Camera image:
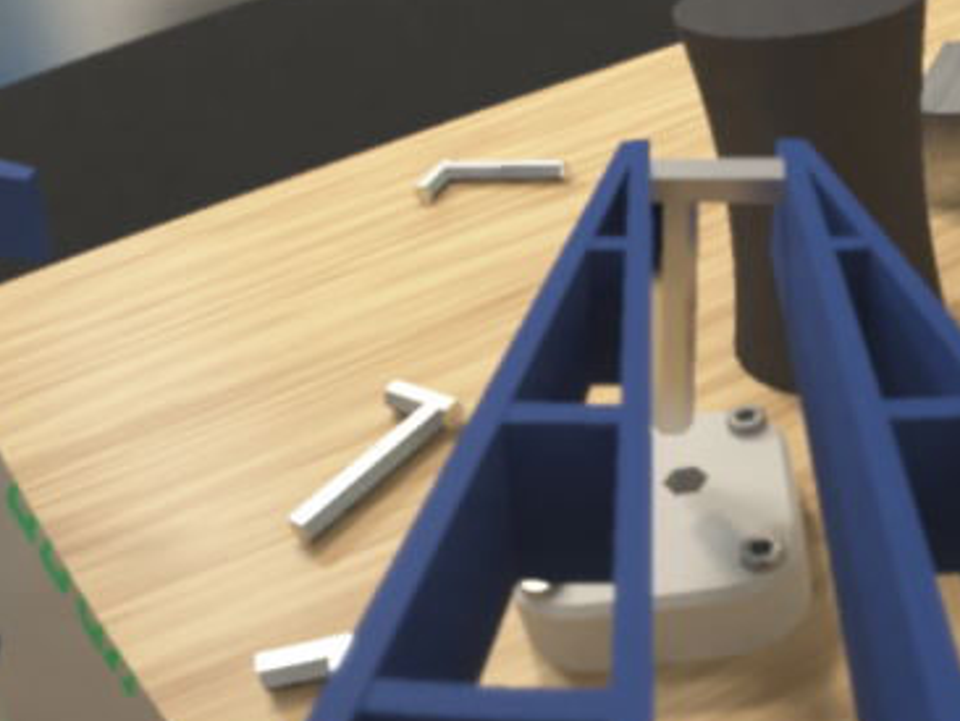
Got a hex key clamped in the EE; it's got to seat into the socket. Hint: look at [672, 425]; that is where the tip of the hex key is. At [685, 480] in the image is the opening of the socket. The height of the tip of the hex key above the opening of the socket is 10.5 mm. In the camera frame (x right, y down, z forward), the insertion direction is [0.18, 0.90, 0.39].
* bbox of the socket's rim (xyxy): [663, 466, 707, 495]
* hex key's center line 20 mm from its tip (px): [674, 293]
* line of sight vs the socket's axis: 50 deg
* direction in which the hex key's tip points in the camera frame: [0.00, 0.92, 0.40]
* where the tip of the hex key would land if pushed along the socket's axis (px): [684, 485]
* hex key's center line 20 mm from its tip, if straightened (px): [644, 295]

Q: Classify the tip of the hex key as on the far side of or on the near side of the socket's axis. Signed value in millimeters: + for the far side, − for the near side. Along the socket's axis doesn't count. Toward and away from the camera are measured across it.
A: -0.9

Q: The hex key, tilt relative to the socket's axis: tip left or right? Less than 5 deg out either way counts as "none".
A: left

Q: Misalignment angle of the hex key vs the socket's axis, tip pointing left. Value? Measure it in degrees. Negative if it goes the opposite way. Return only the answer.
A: 10

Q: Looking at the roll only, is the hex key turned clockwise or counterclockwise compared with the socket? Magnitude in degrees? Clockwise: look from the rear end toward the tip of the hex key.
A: 0 deg
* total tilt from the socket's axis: 10 deg
